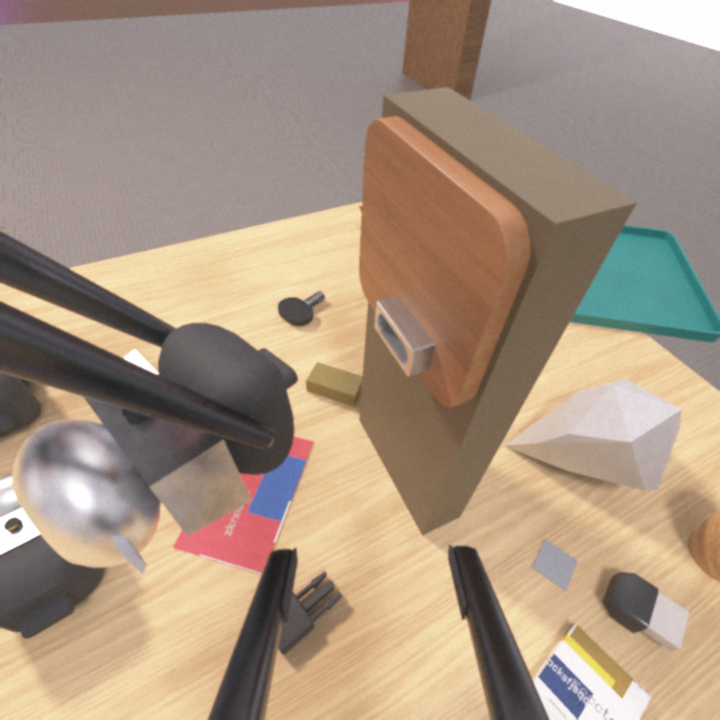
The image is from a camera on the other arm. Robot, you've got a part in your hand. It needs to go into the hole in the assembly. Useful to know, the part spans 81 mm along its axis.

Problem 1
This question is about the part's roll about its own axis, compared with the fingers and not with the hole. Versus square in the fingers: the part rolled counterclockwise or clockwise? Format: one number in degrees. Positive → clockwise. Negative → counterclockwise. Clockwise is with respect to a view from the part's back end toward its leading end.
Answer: 20.9
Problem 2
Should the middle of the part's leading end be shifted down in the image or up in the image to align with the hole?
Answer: Down
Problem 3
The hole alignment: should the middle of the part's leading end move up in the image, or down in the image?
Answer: Down
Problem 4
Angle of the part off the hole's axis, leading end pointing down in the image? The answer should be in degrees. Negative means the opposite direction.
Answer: -15.9
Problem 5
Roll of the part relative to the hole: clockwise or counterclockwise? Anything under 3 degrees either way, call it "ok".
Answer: Counterclockwise
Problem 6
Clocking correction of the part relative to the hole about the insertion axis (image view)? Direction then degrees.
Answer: CW 7.9 deg
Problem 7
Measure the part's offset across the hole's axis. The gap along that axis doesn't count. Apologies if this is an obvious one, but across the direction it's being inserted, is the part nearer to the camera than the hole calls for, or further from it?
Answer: further
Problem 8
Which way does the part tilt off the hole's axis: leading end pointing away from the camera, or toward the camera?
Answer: Away
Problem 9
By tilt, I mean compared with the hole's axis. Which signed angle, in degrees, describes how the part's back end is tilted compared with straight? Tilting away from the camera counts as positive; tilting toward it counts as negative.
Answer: -12.9°
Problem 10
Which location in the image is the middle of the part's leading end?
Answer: (280, 363)
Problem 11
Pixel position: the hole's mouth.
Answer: (392, 338)
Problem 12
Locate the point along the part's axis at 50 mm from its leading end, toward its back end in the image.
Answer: (150, 450)
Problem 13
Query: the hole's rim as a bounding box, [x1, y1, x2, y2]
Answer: [377, 313, 407, 364]
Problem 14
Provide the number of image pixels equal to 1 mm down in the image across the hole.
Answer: 2.6
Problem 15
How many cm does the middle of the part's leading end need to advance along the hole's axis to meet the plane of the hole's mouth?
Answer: 4.25 cm
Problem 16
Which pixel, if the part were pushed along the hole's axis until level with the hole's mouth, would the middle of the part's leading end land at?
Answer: (384, 331)
